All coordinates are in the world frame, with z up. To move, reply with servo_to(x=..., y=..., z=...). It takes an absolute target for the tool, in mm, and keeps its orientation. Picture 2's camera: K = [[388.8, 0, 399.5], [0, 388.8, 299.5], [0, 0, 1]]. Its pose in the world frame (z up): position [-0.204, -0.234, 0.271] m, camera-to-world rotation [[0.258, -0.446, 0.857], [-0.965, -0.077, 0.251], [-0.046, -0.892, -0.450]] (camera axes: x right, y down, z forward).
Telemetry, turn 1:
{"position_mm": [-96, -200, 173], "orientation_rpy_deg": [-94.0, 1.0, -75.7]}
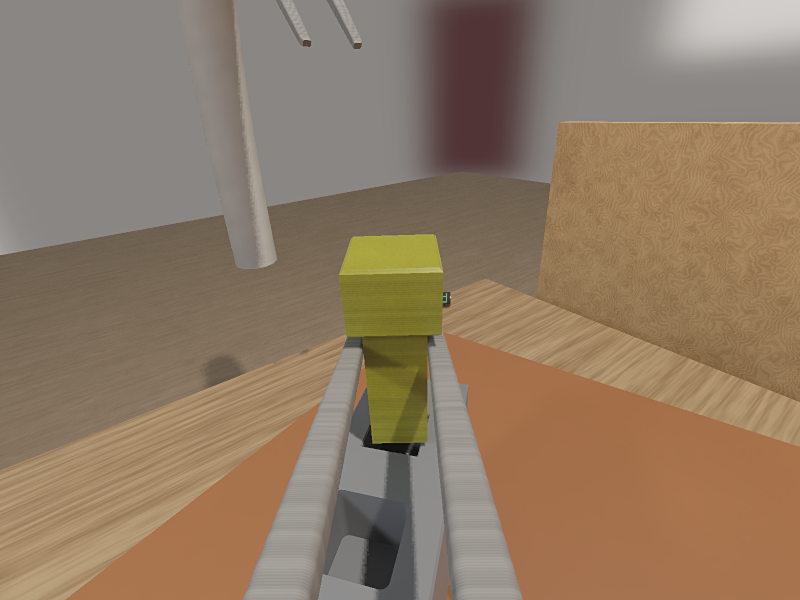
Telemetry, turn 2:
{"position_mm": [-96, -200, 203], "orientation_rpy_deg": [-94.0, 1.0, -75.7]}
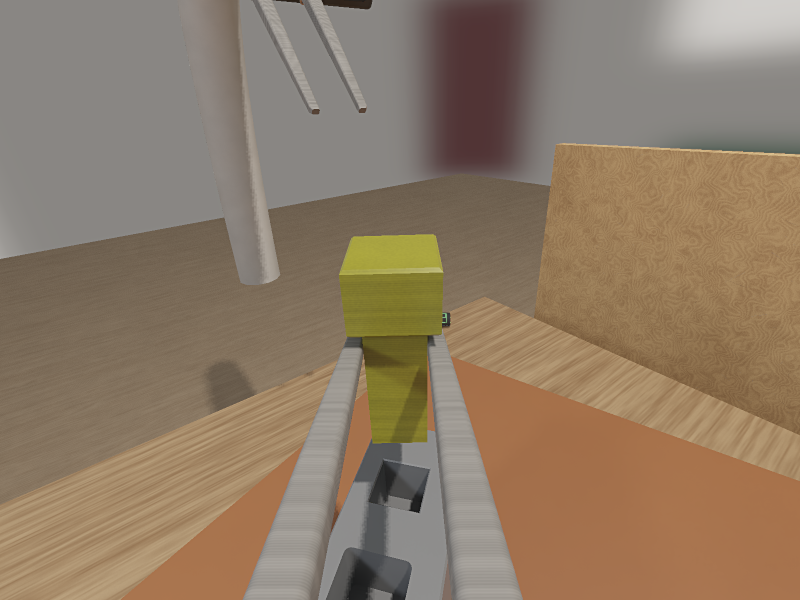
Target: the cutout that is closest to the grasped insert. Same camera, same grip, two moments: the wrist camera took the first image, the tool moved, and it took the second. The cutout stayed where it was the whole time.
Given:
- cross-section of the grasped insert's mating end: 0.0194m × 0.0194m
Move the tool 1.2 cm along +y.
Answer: servo_to(x=-96, y=-188, z=203)
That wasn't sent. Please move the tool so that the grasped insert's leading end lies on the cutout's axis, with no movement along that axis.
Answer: servo_to(x=-97, y=-199, z=203)
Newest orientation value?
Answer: [-94.0, 1.0, -75.7]
